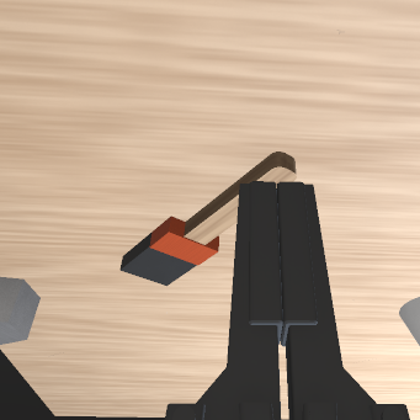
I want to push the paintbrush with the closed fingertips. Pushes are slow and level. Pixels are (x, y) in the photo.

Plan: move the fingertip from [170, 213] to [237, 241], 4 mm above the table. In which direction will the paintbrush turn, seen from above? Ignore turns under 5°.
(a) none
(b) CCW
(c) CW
c
